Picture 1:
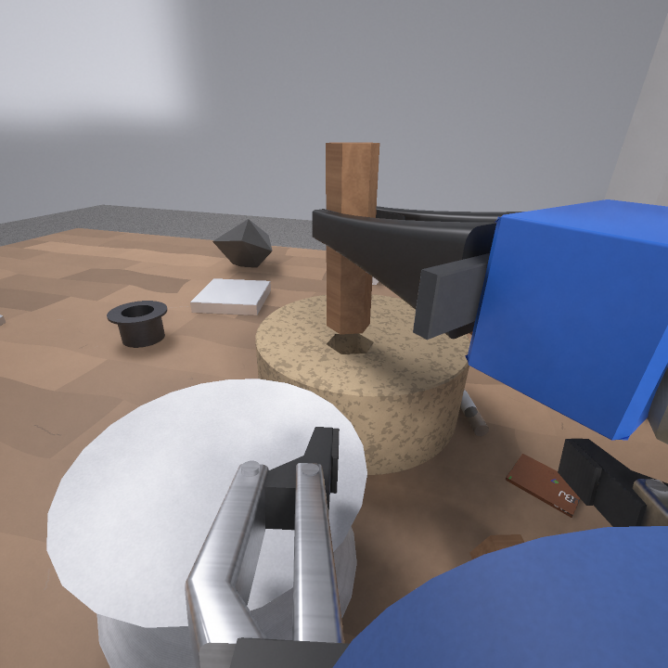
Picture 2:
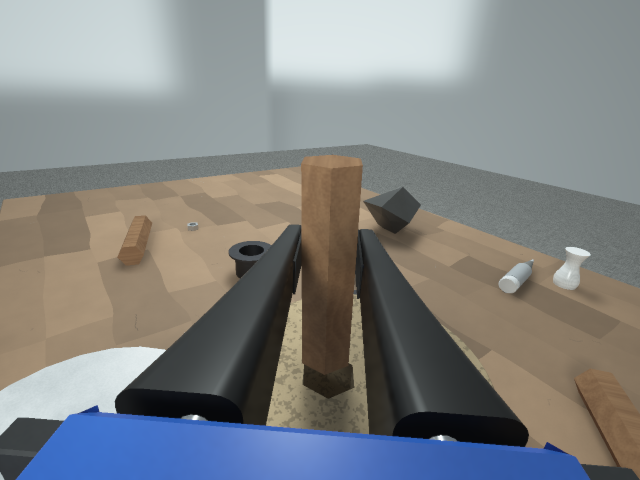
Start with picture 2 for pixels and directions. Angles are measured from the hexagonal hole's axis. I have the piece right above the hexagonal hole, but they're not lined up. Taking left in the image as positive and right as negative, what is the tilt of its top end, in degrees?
1.6°

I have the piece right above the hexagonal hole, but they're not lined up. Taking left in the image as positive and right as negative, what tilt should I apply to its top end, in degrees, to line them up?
-1.6°

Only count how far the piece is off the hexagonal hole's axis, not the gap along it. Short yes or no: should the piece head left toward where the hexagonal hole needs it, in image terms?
No
